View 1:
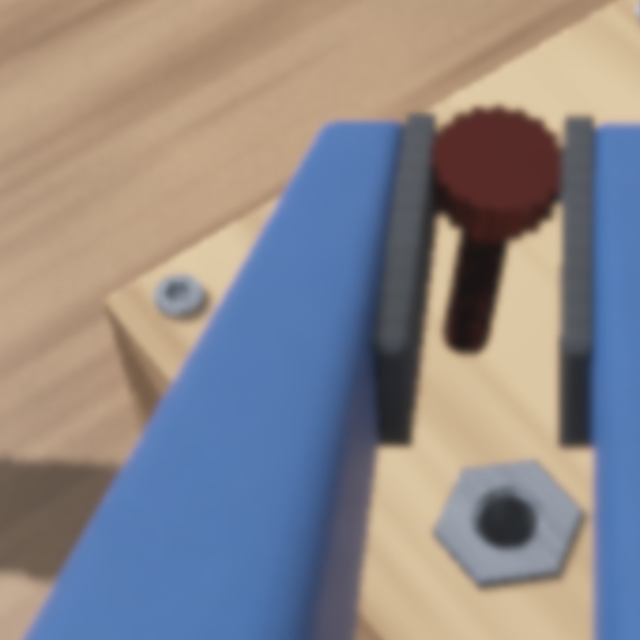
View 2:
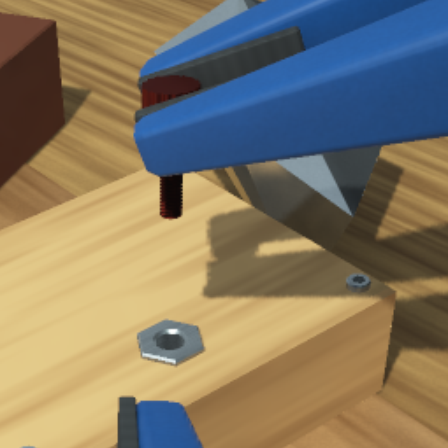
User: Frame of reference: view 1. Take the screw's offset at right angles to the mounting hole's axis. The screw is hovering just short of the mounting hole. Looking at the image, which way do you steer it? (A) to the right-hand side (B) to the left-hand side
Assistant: A

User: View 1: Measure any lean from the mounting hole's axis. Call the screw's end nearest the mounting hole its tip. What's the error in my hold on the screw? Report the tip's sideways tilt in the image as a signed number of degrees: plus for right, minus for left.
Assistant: -6.8°

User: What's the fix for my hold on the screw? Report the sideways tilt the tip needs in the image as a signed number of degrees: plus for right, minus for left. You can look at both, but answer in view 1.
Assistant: 6.8°

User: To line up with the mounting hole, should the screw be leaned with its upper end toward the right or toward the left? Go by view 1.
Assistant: Its upper end should be leaned toward the left.
